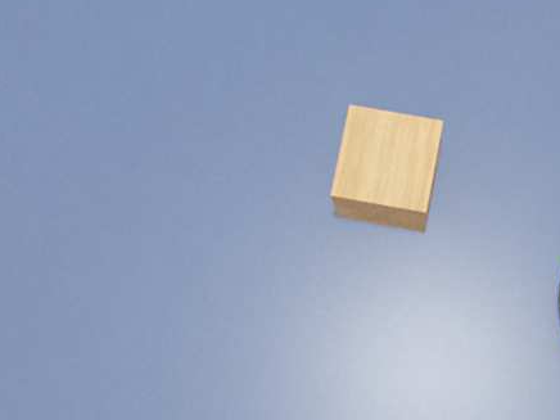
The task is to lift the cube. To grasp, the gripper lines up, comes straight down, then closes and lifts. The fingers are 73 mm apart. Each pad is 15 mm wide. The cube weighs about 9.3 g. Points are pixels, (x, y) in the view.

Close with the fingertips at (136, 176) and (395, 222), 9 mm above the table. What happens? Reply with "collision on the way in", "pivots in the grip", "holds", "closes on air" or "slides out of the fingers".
collision on the way in
